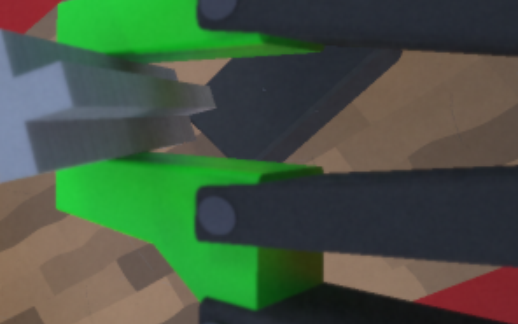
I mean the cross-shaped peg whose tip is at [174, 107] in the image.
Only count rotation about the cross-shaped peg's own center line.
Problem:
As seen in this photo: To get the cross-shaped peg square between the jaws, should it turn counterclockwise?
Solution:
no

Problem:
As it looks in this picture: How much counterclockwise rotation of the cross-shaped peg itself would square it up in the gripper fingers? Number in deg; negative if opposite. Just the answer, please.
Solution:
-17

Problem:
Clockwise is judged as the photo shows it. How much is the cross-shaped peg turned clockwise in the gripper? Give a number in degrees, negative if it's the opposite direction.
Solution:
-17
